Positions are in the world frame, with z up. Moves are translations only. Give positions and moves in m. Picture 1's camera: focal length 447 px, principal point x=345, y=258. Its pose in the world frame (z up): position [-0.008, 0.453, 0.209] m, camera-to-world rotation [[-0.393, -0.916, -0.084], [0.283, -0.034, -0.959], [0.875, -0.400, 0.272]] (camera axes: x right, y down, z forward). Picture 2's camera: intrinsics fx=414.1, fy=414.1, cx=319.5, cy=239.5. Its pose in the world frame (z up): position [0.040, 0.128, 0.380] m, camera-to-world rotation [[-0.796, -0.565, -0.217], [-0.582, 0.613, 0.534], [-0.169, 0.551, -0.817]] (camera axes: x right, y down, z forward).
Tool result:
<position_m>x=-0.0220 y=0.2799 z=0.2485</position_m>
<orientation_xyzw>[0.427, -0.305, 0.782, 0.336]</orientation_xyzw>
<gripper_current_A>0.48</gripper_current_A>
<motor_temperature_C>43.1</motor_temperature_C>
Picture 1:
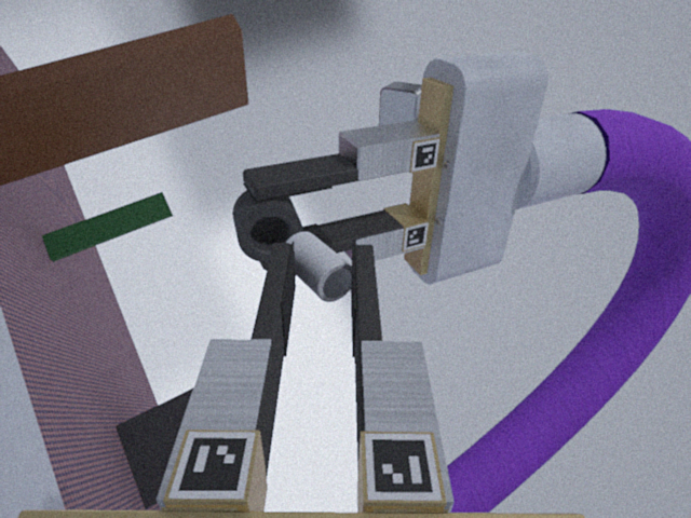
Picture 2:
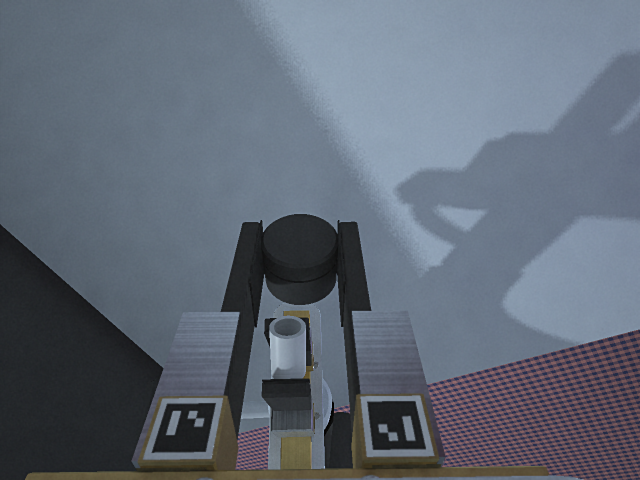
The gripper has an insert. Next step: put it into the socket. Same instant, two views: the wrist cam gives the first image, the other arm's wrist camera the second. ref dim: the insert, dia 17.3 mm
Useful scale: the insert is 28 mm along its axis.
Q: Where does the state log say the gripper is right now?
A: x=-0.0220 y=0.2799 z=0.2485

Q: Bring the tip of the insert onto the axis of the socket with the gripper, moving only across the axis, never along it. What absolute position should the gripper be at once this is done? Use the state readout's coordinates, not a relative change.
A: x=-0.0253 y=0.2756 z=0.2391
